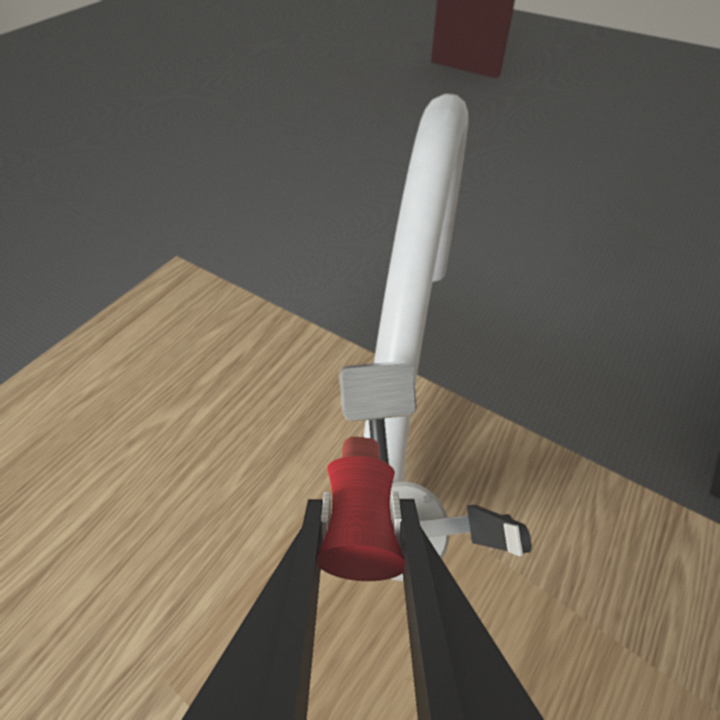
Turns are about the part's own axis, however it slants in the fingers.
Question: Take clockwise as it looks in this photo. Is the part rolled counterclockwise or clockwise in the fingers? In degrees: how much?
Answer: clockwise, 6 deg
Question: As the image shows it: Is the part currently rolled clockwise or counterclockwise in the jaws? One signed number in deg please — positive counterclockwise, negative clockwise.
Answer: -6
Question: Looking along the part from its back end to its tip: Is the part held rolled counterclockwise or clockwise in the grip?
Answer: clockwise
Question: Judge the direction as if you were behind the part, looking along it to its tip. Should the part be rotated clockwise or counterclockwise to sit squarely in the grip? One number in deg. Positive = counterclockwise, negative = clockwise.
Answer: 6
